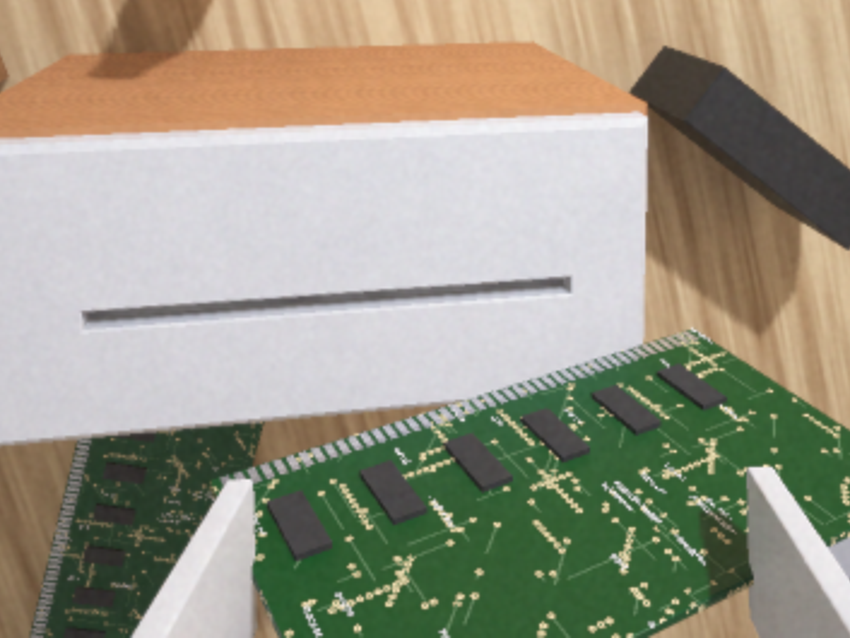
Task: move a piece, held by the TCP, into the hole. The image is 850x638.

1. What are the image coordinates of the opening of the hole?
(337, 303)
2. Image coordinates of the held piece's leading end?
(483, 397)
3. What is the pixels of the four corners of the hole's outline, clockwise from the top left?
(84, 312), (568, 278), (568, 294), (86, 330)
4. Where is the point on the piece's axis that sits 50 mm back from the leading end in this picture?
(677, 592)
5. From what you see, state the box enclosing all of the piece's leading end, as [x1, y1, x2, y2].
[225, 330, 683, 484]
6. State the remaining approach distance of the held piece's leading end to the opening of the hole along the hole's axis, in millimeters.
31.5 mm
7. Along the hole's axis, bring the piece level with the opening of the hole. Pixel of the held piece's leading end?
(456, 324)
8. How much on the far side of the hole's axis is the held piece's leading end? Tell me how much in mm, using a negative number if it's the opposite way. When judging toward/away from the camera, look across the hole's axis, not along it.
10.6
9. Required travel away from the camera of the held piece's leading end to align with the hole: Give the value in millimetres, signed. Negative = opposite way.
-10.6
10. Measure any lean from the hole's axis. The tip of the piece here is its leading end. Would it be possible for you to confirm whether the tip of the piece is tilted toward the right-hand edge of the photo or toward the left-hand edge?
It is tilted toward the left-hand edge.
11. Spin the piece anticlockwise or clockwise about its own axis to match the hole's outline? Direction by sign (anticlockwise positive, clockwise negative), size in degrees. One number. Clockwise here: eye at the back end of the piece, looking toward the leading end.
-1
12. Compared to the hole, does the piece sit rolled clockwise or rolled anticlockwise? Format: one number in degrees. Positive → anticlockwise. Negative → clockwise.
1
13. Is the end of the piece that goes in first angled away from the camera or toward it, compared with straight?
toward
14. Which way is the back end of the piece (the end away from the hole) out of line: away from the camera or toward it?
Away from the camera
